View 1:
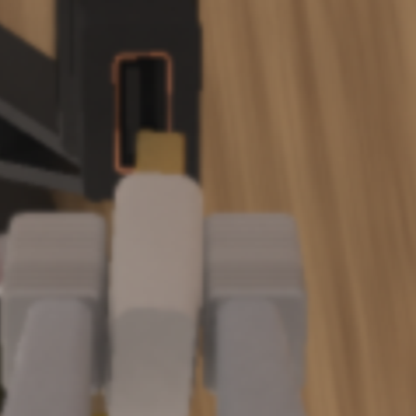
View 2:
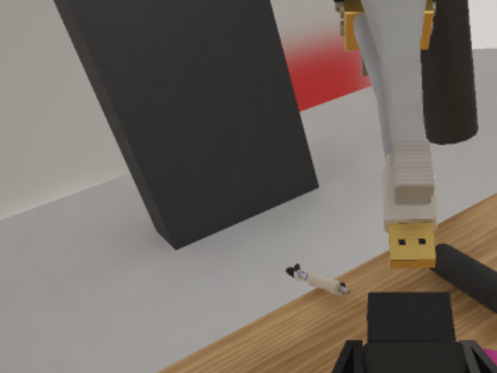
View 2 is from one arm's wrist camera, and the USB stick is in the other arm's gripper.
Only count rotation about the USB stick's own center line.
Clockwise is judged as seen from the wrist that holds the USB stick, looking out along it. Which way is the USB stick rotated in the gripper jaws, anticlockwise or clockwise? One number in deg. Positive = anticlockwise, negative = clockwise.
-4
